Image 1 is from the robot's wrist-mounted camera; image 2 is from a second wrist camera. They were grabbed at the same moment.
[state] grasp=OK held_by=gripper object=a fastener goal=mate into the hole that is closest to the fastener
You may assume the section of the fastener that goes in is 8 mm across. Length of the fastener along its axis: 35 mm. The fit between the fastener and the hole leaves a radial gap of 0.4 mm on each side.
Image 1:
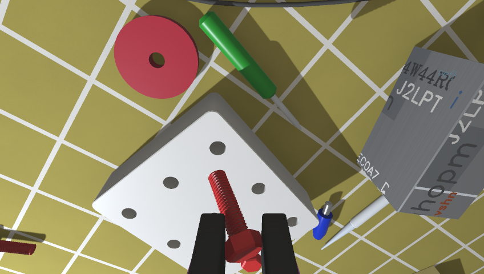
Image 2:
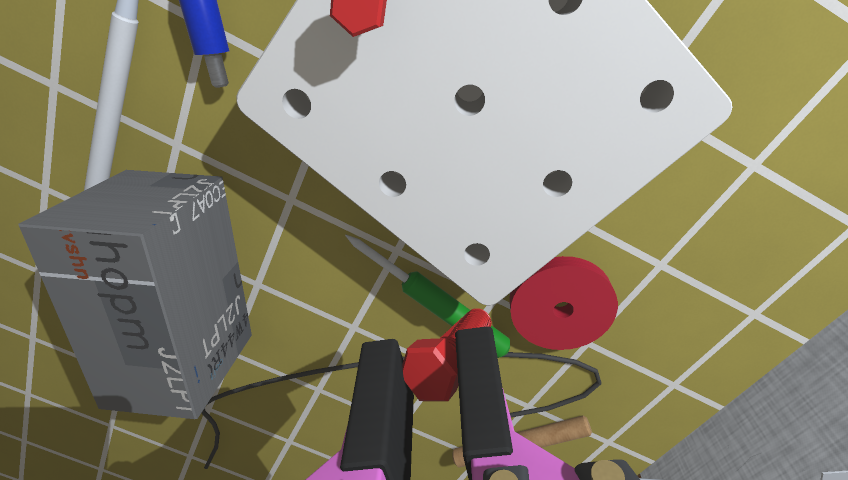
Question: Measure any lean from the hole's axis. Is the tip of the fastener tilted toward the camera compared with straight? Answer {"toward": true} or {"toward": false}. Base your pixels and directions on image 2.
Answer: {"toward": false}
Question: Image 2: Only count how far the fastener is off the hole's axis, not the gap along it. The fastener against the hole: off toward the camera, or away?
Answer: away
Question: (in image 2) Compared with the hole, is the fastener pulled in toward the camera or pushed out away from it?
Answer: Pushed out
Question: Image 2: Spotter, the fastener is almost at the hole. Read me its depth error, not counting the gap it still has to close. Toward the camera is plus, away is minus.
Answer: -4.5 mm
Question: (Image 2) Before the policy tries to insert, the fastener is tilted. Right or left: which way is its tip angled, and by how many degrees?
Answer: Right, 20 degrees
